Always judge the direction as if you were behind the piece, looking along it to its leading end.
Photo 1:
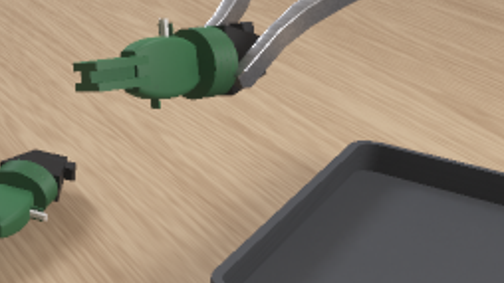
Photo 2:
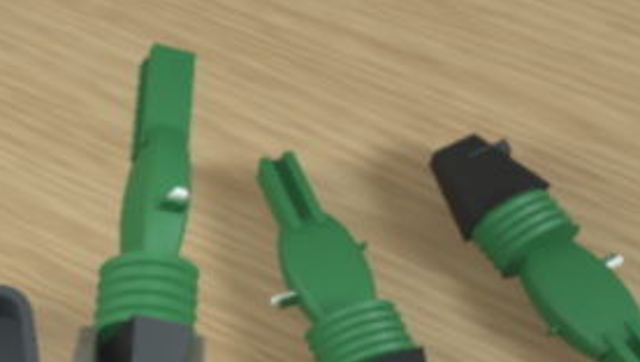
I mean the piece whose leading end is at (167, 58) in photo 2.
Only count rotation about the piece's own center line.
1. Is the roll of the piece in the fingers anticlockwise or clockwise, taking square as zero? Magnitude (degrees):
18.6 degrees clockwise
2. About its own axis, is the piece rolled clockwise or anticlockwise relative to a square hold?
clockwise
